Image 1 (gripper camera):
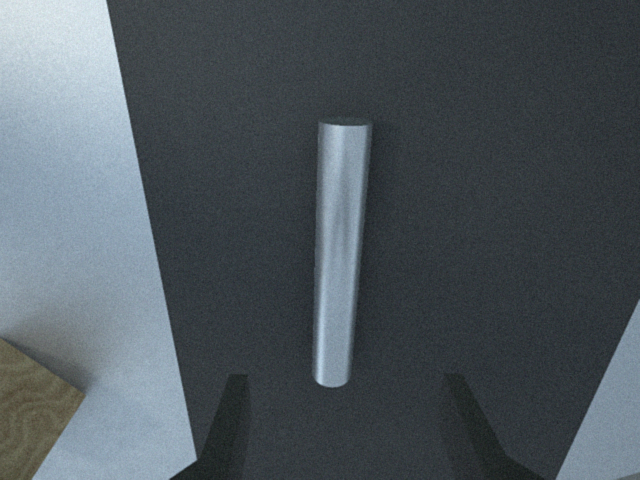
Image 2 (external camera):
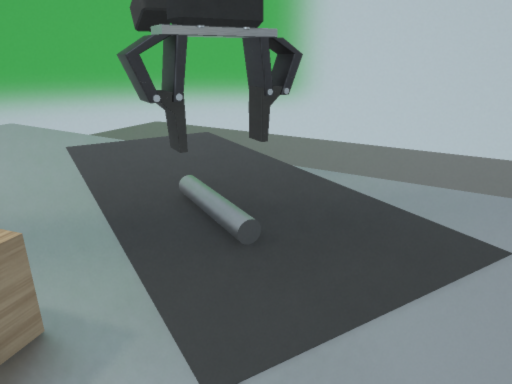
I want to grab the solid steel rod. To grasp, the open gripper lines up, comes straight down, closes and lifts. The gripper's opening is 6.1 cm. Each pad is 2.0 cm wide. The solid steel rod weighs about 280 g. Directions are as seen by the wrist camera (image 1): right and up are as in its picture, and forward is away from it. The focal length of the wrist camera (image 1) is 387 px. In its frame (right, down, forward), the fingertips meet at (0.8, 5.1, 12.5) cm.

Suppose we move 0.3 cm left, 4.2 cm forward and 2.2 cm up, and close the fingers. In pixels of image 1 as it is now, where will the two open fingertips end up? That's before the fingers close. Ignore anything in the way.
(261, 306) and (403, 306)

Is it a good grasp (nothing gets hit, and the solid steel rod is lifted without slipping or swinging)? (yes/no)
no

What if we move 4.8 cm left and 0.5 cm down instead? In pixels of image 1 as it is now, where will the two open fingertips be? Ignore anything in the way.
(99, 413) and (289, 412)

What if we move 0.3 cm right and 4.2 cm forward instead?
(275, 357) and (416, 357)

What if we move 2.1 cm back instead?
(236, 428) and (463, 427)

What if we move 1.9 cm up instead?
(250, 336) and (439, 336)

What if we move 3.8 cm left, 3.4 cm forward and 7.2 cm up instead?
(172, 187) and (321, 187)

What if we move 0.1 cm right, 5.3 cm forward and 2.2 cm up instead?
(272, 301) and (405, 301)

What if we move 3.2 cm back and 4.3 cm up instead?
(225, 273) and (480, 273)

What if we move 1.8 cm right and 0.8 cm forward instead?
(307, 387) and (484, 387)
